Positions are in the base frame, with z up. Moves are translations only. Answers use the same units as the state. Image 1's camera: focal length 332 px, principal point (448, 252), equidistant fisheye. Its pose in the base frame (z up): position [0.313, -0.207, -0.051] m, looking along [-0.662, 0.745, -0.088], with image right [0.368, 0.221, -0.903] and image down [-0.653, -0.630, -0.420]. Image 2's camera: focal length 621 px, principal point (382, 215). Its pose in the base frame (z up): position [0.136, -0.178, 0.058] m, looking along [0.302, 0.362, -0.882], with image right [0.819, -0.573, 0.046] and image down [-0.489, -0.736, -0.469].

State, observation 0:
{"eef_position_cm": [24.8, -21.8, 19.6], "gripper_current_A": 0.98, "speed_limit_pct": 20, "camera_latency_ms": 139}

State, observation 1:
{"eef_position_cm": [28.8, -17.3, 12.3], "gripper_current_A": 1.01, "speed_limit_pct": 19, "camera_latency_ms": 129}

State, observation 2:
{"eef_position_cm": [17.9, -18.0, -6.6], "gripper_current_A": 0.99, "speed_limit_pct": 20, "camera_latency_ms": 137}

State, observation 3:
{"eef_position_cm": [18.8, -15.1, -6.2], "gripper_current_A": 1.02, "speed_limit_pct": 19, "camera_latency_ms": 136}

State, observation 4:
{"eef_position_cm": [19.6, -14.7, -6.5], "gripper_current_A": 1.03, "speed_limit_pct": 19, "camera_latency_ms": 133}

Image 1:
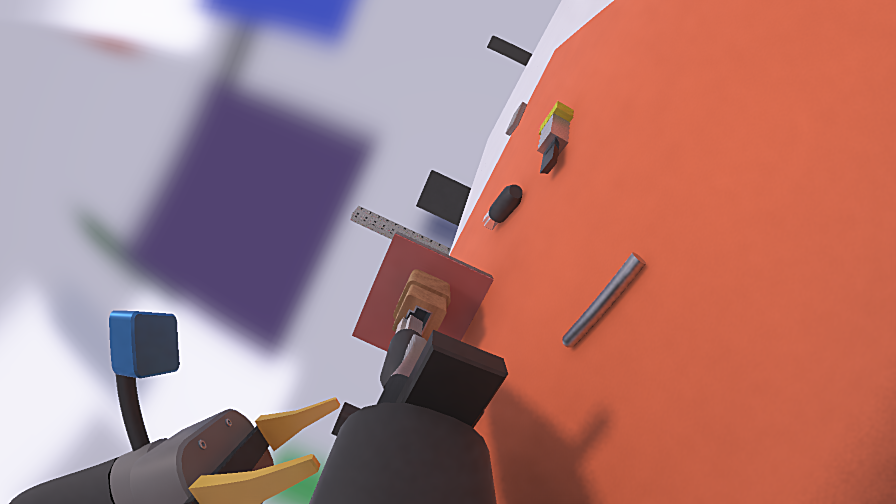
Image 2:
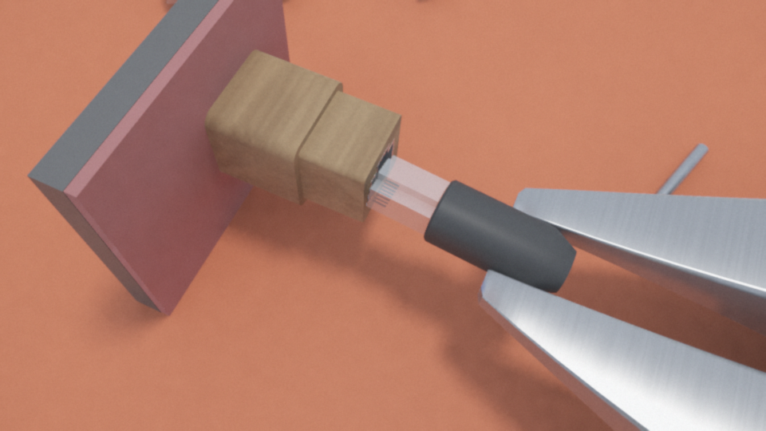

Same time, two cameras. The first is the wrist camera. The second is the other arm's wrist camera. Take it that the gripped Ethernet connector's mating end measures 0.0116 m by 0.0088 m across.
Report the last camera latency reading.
133 ms
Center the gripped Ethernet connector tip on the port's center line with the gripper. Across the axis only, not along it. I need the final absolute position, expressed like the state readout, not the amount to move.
[20.0, -14.5, -6.7]
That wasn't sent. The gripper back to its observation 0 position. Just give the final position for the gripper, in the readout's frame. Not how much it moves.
[24.8, -21.8, 19.6]
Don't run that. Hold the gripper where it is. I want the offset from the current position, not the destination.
[0.0, 0.0, 0.0]
